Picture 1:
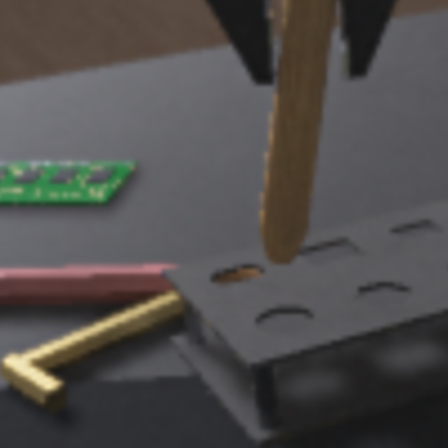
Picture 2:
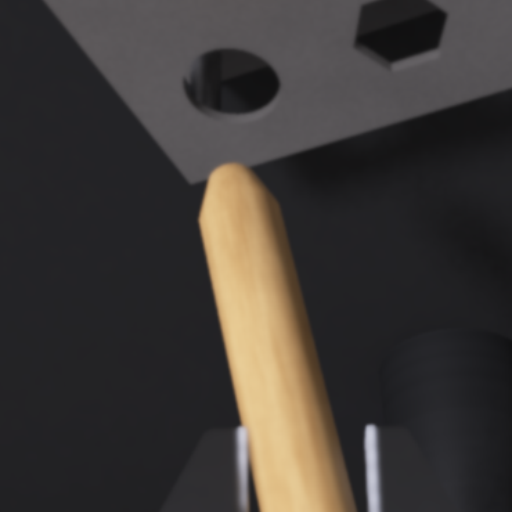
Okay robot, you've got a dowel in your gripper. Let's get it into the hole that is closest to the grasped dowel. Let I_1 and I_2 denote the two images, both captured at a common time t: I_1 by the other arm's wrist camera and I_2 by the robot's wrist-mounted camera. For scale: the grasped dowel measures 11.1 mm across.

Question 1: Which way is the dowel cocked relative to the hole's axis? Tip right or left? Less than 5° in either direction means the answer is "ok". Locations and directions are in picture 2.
left
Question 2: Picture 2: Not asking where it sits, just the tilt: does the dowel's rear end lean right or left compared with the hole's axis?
right
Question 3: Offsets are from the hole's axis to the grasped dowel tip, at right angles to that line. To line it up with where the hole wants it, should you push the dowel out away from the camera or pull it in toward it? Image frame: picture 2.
Pull in
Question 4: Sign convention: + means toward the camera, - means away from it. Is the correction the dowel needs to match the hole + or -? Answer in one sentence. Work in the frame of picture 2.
The correction is +.
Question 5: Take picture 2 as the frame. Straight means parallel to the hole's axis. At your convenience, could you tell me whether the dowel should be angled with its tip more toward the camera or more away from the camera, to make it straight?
Toward
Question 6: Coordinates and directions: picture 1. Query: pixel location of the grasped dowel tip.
(279, 259)
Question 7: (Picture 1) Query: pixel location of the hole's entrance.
(284, 320)
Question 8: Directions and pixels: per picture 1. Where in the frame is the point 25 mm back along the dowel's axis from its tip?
(292, 155)
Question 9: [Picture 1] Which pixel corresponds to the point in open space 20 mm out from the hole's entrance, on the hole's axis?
(278, 242)
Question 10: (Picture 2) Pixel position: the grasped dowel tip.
(232, 180)
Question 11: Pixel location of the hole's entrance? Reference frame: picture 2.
(232, 87)
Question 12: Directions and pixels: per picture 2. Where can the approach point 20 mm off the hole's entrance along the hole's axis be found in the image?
(230, 197)
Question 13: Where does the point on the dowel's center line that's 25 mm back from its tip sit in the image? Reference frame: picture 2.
(265, 323)
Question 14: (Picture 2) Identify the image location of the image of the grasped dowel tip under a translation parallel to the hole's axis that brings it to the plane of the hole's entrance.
(233, 92)
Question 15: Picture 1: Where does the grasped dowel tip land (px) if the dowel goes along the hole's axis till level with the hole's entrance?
(285, 322)
